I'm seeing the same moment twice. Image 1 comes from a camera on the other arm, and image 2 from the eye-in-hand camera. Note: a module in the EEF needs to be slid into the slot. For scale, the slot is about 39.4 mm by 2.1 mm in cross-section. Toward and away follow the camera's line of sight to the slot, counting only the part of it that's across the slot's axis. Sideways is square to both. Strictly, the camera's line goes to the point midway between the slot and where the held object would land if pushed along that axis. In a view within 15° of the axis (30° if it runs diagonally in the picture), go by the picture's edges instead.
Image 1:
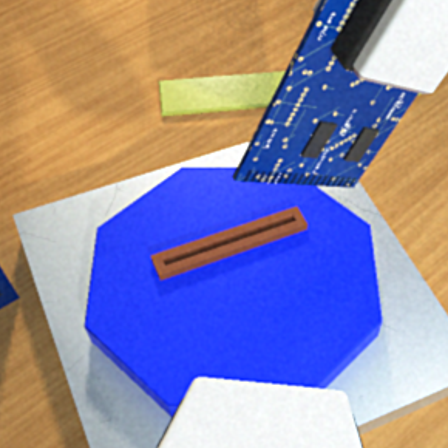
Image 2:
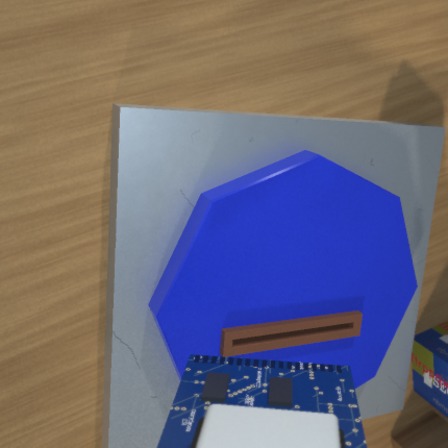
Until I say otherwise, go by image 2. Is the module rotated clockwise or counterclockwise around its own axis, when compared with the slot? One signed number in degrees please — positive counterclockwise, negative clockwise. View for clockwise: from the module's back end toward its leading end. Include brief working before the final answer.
Across its leading end, its midline runs from (190, 356) to (349, 368)
Matched to the slot, that would run from (190, 356) to (349, 368)
So it's rolled about 0°
Answer: 0
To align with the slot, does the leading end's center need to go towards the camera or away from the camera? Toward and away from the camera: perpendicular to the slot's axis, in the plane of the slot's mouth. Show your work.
Image 2: leading end at (270, 362), slot at (297, 334)
Image 1: leading end at (296, 183), slot at (230, 239)
Let g be the gap along the axis, d the offset away from image 2's camera, and s the offset to the right in image 2
s ≈ -10.0 mm
In image 2 it looks -0.3 mm out along the axis: 0.63 g + 0.78 d + 0.04 s = -0.3
In image 1 it looks 18.1 mm across the axis (right is positive): -0.89 d - 0.46 s = 18.1
Solving: g = 18.9 mm, d = -15.2 mm
Answer: away
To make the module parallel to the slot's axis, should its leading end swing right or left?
left
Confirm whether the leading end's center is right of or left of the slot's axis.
left
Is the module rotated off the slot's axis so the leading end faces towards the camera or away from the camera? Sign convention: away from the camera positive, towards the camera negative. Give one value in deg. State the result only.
20
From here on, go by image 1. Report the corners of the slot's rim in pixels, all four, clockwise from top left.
(162, 259), (292, 215), (295, 220), (165, 265)
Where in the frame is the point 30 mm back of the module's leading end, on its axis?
(355, 85)
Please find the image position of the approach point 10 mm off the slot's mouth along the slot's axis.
(228, 216)
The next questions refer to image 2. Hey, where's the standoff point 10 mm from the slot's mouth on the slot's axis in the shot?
(314, 349)
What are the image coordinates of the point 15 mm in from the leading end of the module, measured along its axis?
(268, 395)
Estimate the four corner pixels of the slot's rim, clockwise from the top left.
(233, 340), (354, 322), (353, 328), (232, 347)
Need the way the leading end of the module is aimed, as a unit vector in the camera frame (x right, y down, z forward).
[-0.05, -0.21, 0.98]
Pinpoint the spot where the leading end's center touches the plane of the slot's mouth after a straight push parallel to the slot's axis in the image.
(240, 329)
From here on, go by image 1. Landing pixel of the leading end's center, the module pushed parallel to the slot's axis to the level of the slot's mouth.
(294, 229)
